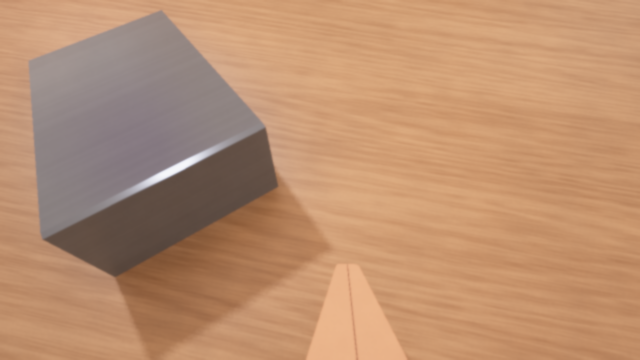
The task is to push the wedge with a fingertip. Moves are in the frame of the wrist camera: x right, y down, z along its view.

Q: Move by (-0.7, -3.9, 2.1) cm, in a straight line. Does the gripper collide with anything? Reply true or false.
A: false
